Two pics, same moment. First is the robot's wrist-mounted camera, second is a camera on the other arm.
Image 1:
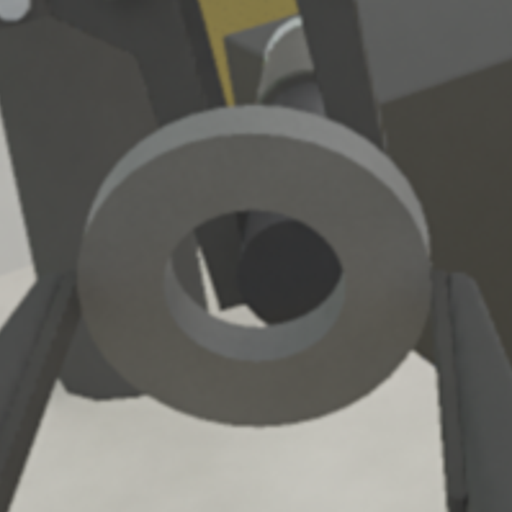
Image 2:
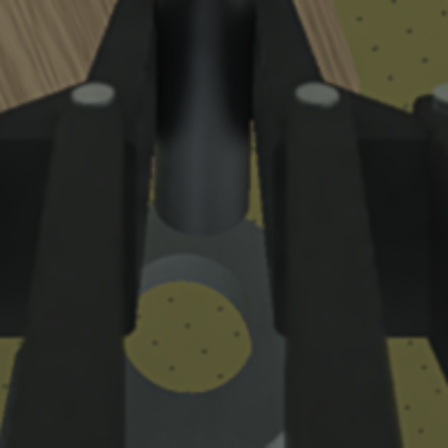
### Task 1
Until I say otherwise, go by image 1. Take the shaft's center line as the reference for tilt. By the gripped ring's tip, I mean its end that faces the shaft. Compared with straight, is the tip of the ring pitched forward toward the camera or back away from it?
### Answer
The tip is pitched forward toward the camera.
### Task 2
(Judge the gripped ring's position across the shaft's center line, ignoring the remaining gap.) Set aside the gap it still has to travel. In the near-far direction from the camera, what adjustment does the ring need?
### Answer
Move it farther from the camera.
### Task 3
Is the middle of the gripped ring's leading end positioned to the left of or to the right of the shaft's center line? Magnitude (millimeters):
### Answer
Left, 5 mm
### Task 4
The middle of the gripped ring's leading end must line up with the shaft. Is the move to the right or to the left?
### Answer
Right
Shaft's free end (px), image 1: (296, 276)
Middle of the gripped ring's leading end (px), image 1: (258, 254)
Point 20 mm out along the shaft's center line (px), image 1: (290, 350)
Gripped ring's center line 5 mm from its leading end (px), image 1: (255, 281)
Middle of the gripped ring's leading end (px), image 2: (187, 318)
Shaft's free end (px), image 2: (201, 200)
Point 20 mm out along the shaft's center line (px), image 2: (198, 319)
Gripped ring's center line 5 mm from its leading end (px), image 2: (184, 342)
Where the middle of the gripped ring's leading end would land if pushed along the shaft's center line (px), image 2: (189, 242)
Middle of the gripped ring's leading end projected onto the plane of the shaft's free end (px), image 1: (264, 215)
